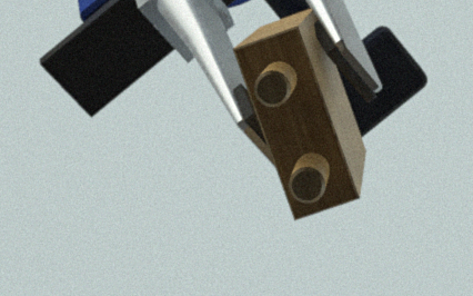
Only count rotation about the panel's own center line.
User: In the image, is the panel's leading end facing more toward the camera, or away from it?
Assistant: toward

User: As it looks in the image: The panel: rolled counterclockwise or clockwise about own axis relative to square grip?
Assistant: clockwise

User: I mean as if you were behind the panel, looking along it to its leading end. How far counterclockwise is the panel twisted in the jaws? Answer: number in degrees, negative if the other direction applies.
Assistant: 19.5

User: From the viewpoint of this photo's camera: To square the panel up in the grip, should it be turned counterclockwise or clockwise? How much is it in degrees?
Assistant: counterclockwise, 19.5 degrees
